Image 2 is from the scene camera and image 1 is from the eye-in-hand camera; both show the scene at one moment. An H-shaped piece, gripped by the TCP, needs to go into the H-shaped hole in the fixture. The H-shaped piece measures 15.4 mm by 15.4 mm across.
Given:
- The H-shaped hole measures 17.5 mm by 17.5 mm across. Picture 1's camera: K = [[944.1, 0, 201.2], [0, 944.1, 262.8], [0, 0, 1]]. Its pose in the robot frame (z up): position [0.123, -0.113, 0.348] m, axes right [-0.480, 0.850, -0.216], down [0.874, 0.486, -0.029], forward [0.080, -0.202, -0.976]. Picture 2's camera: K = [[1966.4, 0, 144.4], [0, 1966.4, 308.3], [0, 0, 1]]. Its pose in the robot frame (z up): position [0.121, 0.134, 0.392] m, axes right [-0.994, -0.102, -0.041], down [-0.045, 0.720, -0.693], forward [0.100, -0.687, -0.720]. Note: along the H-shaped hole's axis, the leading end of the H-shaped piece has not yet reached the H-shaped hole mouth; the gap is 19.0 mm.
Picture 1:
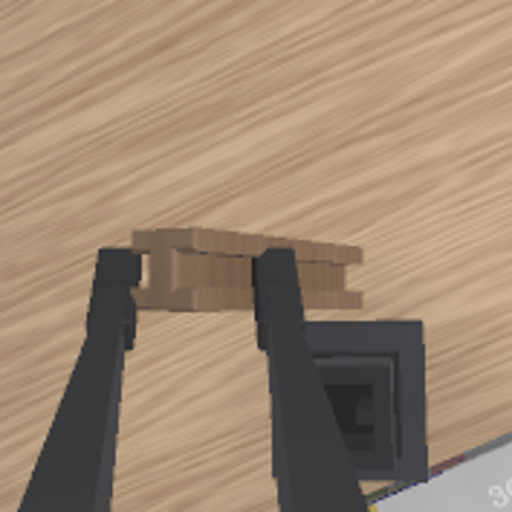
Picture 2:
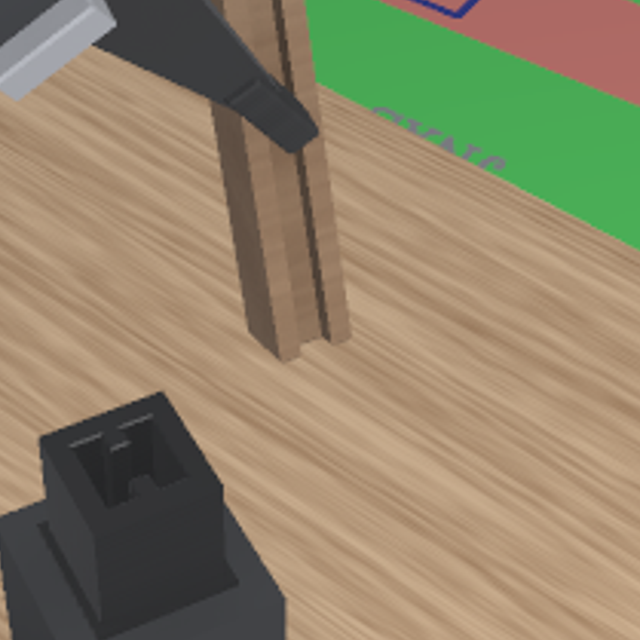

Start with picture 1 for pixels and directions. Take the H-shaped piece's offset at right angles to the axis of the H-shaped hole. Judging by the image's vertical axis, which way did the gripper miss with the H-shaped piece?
Up

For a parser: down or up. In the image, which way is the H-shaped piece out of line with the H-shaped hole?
up

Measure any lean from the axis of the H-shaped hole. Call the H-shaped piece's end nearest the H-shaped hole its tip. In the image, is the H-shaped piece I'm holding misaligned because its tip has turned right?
Yes

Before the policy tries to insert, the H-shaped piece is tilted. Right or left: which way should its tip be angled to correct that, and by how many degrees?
Left, 21 degrees
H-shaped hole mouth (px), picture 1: (339, 417)
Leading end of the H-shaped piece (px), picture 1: (335, 278)
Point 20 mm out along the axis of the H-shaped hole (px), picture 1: (333, 427)
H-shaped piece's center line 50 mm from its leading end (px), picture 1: (233, 273)
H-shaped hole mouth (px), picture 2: (129, 460)
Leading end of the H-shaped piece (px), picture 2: (300, 338)
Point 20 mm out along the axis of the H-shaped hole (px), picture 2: (124, 394)
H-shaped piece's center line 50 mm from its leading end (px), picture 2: (263, 103)
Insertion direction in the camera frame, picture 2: [0.04, 0.69, 0.72]
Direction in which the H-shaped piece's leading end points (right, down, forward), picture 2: [0.17, 0.88, 0.44]
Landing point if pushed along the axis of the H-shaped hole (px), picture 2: (298, 401)
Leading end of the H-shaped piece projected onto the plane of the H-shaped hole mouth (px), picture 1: (341, 279)

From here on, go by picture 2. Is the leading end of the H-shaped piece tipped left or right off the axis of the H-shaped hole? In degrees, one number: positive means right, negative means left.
+8
